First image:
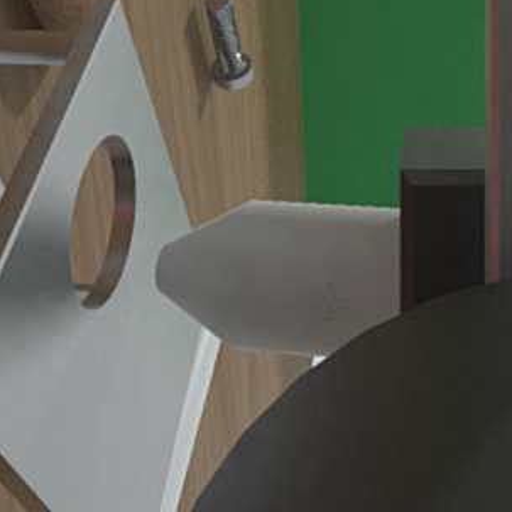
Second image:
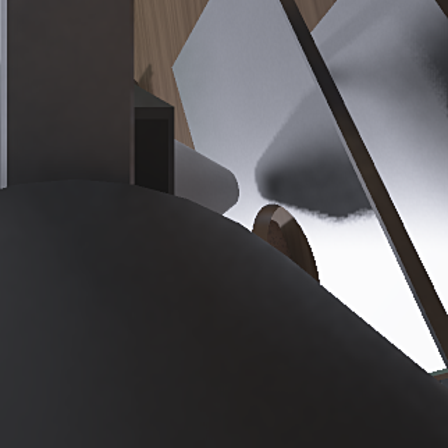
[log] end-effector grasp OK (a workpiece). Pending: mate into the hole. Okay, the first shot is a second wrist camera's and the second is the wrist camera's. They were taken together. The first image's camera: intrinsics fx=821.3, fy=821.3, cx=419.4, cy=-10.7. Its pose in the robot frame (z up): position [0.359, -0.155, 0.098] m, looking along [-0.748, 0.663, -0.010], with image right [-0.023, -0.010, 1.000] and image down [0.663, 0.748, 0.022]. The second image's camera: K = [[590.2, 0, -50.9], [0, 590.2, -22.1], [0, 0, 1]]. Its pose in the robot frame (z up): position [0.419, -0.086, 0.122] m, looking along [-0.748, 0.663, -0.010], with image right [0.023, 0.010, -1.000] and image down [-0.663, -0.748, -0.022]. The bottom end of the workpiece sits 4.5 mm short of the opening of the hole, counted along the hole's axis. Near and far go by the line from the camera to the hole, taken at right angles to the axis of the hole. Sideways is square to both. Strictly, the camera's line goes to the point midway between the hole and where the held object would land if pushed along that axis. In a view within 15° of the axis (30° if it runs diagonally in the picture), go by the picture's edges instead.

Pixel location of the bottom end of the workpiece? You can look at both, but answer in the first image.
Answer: (166, 267)
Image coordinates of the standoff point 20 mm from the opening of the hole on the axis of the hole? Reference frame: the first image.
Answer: (244, 223)
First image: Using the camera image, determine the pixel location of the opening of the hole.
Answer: (106, 220)
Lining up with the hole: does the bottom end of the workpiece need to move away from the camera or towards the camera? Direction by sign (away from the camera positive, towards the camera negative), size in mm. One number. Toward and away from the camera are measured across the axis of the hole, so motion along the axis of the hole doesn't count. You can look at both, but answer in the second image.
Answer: -8.6
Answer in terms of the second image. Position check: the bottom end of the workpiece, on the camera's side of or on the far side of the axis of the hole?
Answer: far side
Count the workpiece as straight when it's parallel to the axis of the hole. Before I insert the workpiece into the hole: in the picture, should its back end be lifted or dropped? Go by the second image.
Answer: Lifted
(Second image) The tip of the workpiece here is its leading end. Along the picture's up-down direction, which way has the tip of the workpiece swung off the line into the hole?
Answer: Upward
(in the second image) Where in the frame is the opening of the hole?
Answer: (282, 268)
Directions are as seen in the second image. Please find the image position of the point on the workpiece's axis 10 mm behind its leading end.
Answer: (186, 188)
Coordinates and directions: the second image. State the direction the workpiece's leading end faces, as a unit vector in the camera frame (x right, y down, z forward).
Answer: [0.99, 0.02, 0.14]
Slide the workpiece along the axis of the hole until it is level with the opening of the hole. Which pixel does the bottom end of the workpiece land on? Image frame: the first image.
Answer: (138, 266)
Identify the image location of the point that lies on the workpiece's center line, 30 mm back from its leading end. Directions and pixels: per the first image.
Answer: (347, 280)
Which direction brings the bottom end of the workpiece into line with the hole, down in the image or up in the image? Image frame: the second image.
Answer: down
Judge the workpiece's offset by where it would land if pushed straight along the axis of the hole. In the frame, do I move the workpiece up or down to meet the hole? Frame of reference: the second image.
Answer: down
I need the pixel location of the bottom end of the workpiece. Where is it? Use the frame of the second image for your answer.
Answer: (228, 187)
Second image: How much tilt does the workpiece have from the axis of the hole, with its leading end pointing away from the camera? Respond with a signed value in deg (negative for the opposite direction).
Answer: 7
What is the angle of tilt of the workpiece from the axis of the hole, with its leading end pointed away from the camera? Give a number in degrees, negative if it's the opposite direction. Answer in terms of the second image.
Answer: 7
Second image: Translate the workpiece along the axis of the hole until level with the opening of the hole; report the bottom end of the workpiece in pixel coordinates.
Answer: (248, 187)
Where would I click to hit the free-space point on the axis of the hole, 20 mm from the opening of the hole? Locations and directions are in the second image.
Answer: (183, 266)
